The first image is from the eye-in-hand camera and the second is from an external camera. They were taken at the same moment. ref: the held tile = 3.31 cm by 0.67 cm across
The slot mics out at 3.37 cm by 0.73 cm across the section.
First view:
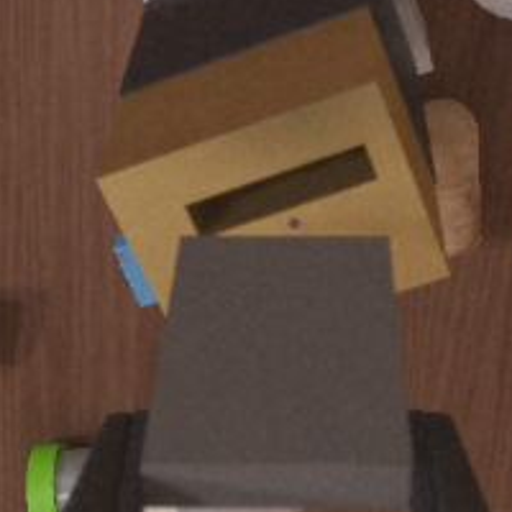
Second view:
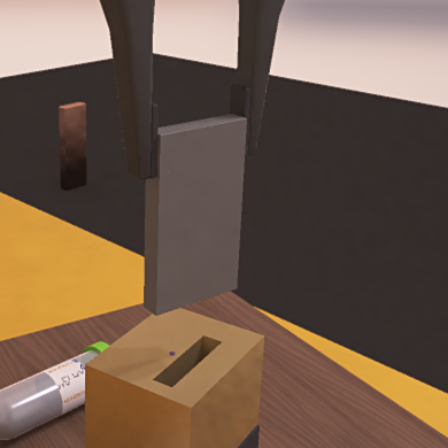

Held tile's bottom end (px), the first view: x=285, y=253
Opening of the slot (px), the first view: x=280, y=192
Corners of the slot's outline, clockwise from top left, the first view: x=183, y=205, x=364, y=143, x=378, y=179, x=200, y=239
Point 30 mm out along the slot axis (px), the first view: x=277, y=279
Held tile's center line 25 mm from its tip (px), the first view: x=282, y=339
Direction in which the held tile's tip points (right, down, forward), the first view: [0.00, -0.49, 0.87]
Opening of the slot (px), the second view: x=188, y=360
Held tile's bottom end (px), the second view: x=191, y=298
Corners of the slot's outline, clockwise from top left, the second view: x=152, y=379, x=203, y=335, x=222, y=341, x=172, y=387
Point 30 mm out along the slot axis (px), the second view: x=191, y=279
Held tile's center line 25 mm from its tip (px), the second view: x=194, y=226
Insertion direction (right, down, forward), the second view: [0.01, 0.95, 0.32]
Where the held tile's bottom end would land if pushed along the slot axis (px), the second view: x=188, y=363
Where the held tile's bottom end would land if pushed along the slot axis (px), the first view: x=287, y=185

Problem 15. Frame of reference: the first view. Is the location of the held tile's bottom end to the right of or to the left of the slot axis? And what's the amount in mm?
1.1 mm right

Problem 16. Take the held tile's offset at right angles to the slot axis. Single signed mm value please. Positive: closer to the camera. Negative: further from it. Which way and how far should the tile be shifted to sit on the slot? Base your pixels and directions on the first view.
-1.4

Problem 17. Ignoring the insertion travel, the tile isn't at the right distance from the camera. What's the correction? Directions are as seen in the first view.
Move it farther from the camera.

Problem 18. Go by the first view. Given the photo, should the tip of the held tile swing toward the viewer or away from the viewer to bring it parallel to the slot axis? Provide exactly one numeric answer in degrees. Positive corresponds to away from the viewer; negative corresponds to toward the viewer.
0

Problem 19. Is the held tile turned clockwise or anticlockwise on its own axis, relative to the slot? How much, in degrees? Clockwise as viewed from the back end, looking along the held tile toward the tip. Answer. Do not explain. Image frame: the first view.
21° clockwise

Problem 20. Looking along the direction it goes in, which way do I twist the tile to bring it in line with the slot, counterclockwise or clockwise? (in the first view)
Twist it 21° counterclockwise.

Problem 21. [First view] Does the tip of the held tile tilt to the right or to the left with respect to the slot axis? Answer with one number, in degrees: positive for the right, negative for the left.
0

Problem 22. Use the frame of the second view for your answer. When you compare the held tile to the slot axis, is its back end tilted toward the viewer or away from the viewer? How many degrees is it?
0°
